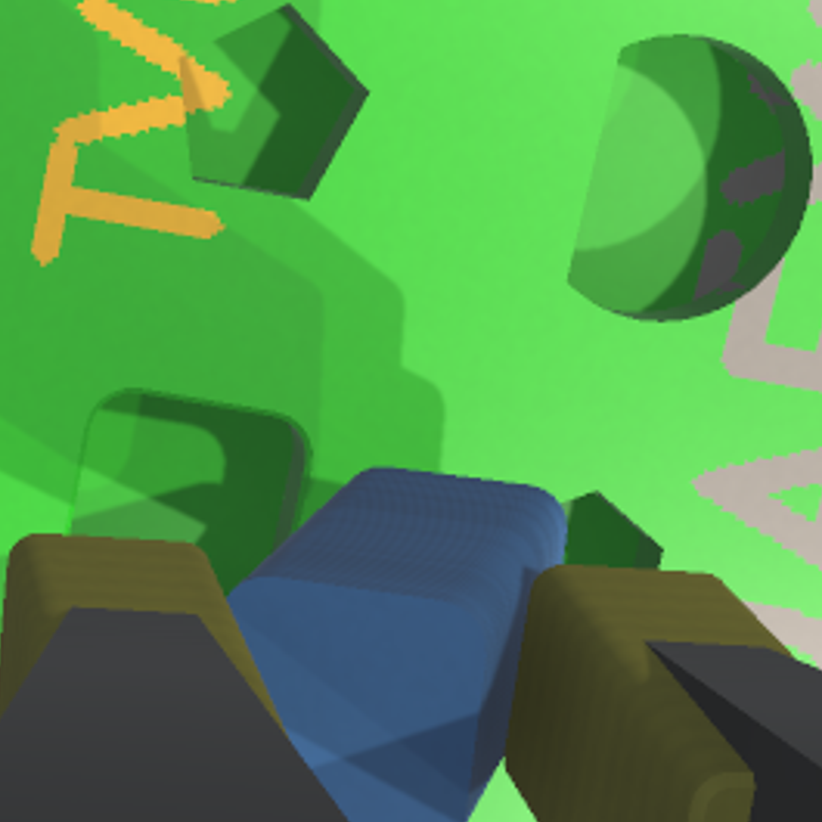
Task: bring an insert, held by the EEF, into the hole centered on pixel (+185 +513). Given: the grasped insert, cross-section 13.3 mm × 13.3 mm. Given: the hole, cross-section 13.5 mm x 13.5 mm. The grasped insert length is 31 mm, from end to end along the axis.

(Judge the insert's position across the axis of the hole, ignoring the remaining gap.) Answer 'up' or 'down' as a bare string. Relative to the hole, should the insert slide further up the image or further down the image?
up
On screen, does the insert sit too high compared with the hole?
No
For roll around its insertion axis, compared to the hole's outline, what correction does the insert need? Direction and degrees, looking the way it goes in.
Clockwise 6°
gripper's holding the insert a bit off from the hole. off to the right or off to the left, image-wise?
to the right
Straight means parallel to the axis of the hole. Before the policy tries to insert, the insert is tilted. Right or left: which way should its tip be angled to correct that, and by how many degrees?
Left, 21 degrees
